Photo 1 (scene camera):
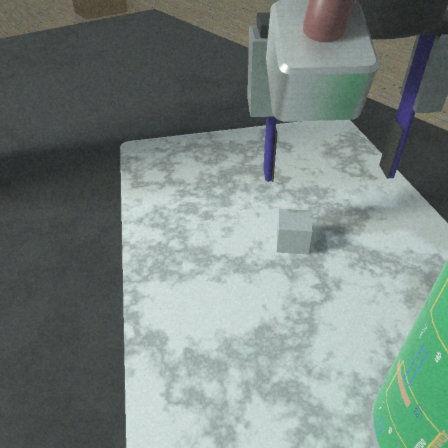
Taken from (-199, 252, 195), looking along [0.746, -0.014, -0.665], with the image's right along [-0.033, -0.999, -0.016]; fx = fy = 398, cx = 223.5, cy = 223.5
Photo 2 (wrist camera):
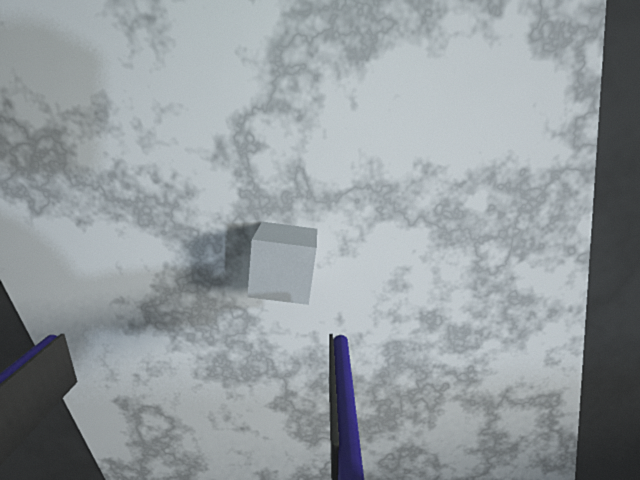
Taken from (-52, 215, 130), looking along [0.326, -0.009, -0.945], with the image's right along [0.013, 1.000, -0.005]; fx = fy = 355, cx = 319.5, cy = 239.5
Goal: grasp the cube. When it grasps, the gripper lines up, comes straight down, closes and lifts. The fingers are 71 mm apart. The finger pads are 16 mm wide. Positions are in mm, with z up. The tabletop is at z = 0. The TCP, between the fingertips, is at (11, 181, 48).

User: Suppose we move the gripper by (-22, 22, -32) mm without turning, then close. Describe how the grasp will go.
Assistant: It's held firmly, and lifts cleanly.
